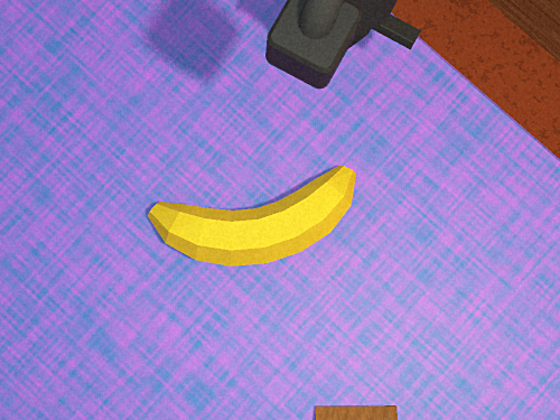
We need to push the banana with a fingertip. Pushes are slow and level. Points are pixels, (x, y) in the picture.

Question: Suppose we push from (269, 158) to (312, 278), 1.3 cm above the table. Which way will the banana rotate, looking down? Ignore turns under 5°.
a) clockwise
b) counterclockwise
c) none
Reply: a
